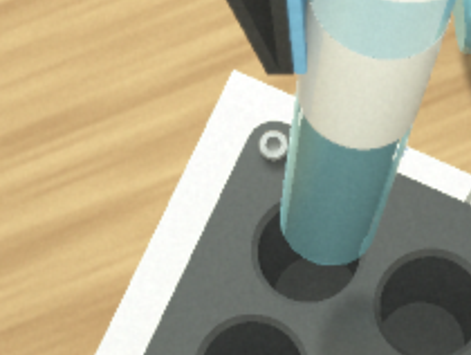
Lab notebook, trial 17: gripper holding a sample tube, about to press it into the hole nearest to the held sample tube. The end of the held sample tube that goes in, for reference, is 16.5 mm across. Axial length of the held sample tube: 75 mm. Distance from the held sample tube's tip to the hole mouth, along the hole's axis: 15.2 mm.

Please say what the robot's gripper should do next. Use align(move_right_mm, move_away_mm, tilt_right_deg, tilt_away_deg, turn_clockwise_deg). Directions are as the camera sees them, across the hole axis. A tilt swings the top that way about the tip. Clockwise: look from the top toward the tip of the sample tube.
align(-4.1, 0.9, -9, -6, 0)
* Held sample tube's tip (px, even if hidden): (328, 222)
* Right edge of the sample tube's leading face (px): (370, 220)
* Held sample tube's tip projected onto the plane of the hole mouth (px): (331, 251)
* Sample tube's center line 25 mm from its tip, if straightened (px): (321, 161)
